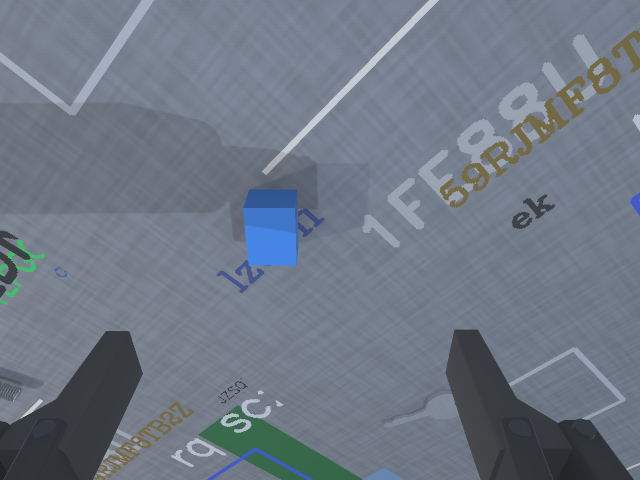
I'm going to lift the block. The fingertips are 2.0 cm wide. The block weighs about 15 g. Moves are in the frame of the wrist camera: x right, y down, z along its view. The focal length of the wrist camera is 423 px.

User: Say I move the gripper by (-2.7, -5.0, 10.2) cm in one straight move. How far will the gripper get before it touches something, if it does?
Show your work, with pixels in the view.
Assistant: Path of the gripper's tip: (292, 353) to (256, 215)
Height above the table: 10.1 cm to -1.2 cm
After 10.5 cm, a finger hits the table at (353, 208).
Answer: About 10.5 cm

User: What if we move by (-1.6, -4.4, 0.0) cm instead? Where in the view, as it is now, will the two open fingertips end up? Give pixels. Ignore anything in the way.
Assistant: (88, 218) and (401, 217)

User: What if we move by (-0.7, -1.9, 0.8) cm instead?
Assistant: (124, 291) and (420, 290)

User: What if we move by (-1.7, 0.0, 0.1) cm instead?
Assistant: (86, 352) and (396, 351)

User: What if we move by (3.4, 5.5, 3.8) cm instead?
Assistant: (257, 460) and (502, 460)

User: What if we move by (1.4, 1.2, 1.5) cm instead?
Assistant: (194, 375) and (476, 374)

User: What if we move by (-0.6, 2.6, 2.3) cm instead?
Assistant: (147, 406) and (414, 405)

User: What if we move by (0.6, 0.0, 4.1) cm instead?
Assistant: (193, 327) and (434, 326)

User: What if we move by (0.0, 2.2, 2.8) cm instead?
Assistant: (168, 391) and (427, 390)
